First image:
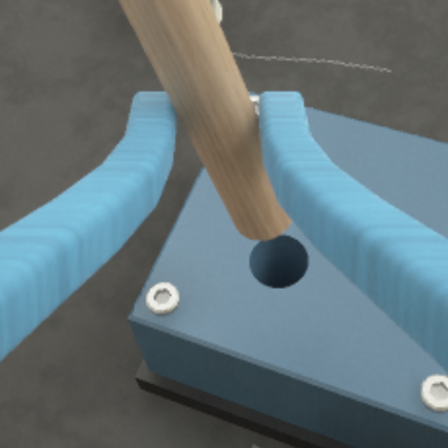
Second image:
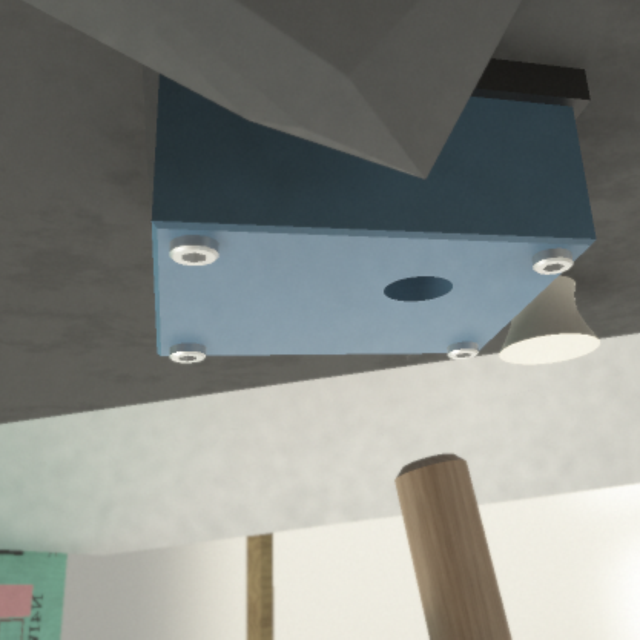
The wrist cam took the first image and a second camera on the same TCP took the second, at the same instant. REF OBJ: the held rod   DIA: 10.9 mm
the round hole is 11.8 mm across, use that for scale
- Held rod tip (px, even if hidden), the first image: (265,216)
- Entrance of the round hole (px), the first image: (278,261)
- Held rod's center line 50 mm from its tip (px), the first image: (179,30)
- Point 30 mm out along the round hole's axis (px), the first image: (265,178)
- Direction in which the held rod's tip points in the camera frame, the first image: [0.27, 0.63, 0.73]
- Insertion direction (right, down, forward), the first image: [0.12, 0.65, 0.75]
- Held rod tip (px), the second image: (428,461)
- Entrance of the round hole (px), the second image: (418,289)
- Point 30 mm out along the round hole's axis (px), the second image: (433,469)
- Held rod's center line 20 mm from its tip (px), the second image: (462,604)
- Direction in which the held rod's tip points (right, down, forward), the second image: [-0.26, -0.89, 0.38]
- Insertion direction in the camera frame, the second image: [-0.11, -0.91, 0.39]
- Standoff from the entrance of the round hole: 0.030 m
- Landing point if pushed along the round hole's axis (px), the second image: (413,272)
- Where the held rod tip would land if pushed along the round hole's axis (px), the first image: (279,297)
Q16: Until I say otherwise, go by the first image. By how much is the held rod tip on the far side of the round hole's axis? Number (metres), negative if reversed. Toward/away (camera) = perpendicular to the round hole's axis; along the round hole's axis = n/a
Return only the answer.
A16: -0.008
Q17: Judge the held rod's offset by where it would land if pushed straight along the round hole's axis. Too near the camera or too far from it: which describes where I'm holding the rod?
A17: Too near the camera.
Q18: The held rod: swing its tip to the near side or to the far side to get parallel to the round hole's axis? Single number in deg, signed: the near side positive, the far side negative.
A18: -1
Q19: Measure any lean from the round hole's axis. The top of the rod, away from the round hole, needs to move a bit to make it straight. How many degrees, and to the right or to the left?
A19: 9° to the right
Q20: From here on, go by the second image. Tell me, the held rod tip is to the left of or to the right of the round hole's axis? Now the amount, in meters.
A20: Left, 0.001 m
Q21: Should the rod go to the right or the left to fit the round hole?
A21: It should go to the right.
